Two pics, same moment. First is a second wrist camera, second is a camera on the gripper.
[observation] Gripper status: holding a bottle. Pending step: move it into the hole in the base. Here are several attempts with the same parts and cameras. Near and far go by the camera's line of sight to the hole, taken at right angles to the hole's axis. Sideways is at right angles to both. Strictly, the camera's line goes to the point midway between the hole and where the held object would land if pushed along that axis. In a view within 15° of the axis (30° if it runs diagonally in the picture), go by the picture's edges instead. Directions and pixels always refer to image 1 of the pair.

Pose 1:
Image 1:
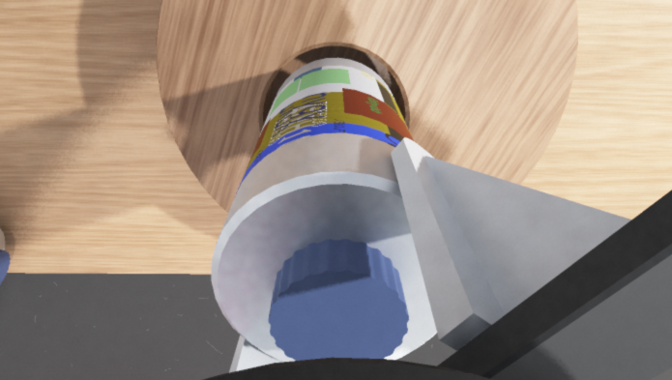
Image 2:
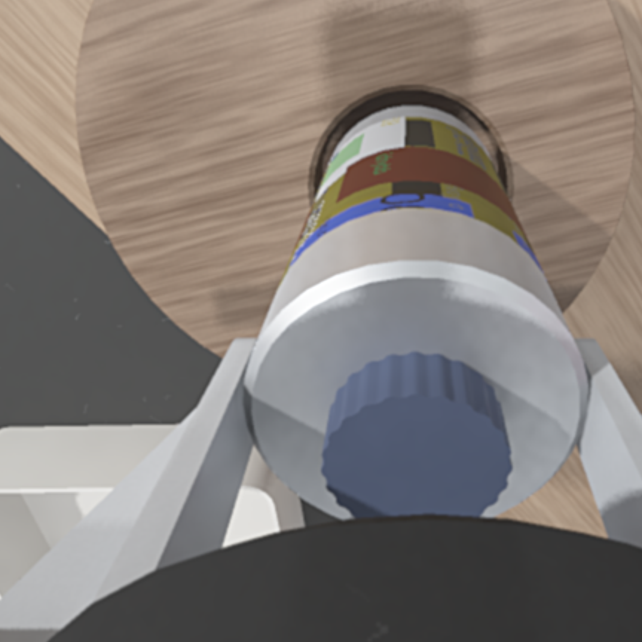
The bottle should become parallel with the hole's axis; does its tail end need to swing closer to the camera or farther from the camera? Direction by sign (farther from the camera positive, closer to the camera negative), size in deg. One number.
0
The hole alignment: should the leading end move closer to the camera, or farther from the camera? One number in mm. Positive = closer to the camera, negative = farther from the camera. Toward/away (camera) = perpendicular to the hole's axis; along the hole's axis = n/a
0.0
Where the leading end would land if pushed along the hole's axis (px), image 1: (334, 123)
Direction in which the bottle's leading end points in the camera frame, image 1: [0.00, -0.54, 0.84]

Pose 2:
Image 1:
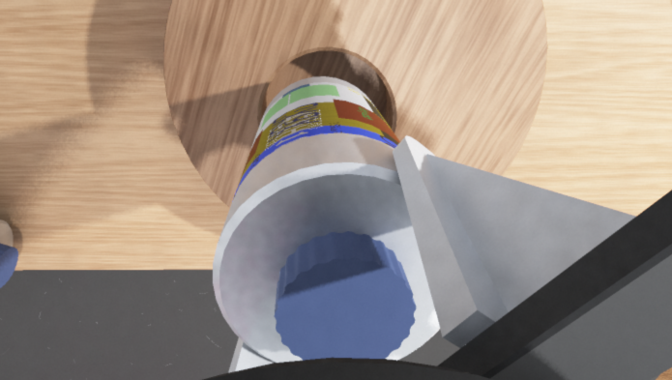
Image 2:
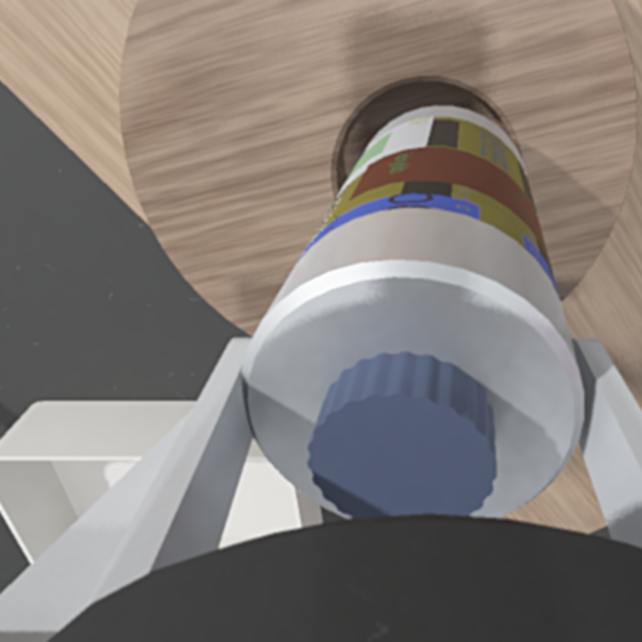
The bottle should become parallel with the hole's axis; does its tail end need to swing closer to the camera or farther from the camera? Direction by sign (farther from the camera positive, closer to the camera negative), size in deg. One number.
3
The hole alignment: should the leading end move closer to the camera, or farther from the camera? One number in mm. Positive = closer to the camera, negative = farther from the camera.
4.1
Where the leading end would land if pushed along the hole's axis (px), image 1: (321, 129)
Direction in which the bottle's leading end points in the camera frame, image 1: [-0.06, -0.47, 0.88]

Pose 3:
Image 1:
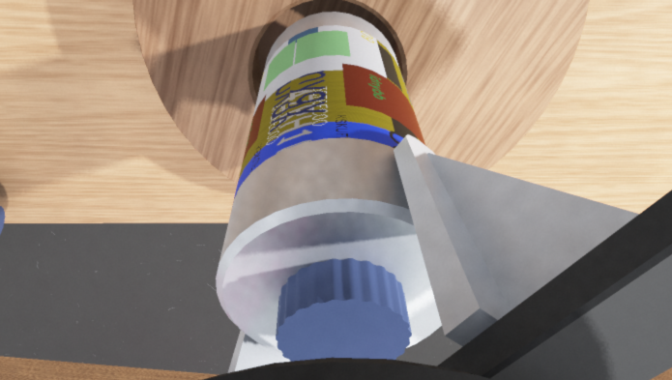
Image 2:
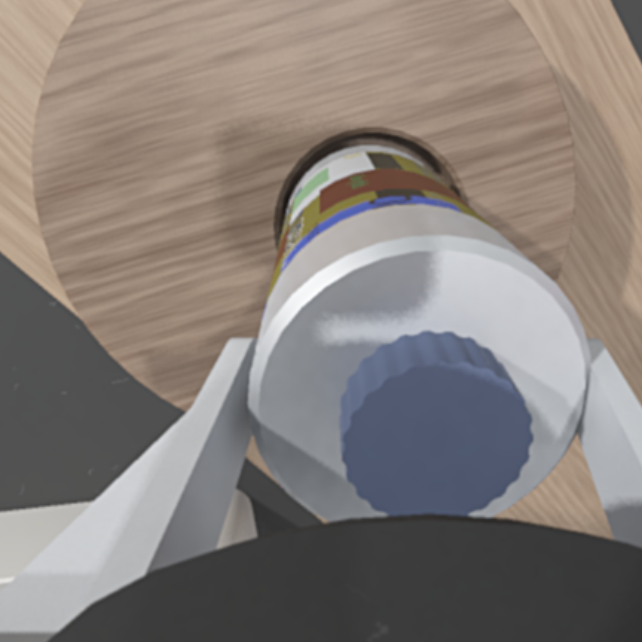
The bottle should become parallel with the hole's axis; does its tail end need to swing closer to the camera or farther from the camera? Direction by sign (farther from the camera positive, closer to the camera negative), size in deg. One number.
0
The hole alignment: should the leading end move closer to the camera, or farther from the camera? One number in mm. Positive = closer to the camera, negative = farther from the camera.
-1.1
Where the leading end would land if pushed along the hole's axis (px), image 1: (331, 80)
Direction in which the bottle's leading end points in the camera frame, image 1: [-0.02, -0.68, 0.73]

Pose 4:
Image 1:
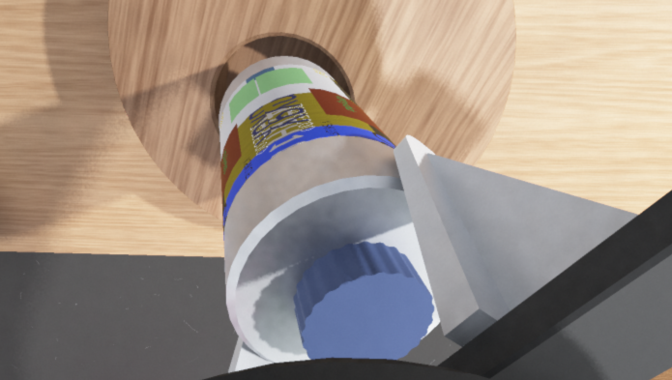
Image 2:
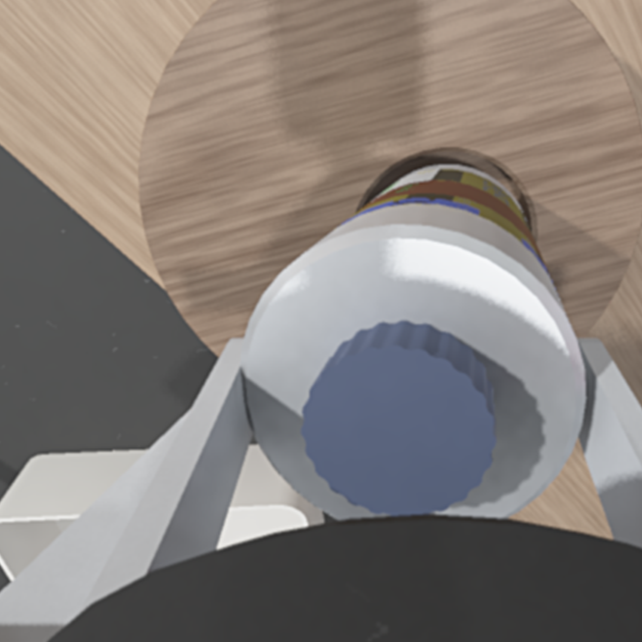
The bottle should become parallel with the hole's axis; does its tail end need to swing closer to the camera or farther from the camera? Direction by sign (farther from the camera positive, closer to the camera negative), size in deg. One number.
6
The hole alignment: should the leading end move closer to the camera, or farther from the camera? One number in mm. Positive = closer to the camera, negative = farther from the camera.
0.1
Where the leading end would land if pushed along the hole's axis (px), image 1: (287, 113)
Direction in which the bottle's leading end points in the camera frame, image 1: [-0.23, -0.54, 0.81]
